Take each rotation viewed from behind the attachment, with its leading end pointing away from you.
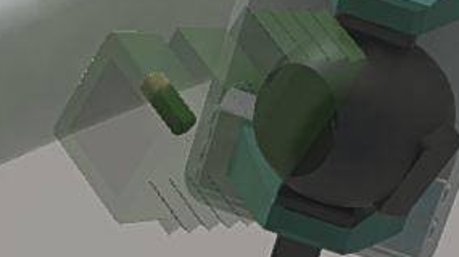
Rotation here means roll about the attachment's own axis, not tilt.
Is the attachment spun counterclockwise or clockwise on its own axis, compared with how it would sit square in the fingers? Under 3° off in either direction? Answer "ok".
Counterclockwise
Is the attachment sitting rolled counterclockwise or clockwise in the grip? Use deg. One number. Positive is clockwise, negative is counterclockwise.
-21
